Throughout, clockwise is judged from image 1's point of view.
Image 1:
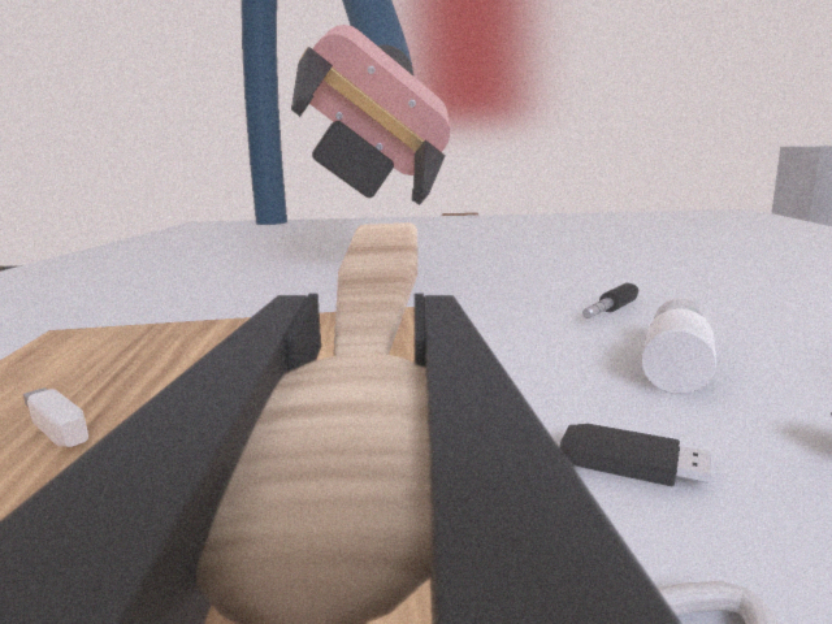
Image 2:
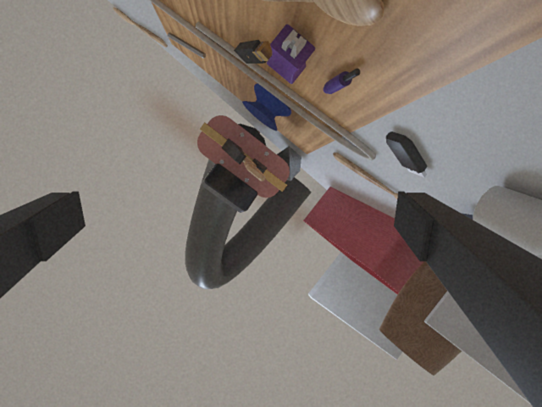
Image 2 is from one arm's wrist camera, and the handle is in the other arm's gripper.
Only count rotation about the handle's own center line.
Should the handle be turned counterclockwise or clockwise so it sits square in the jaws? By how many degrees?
3 degrees clockwise
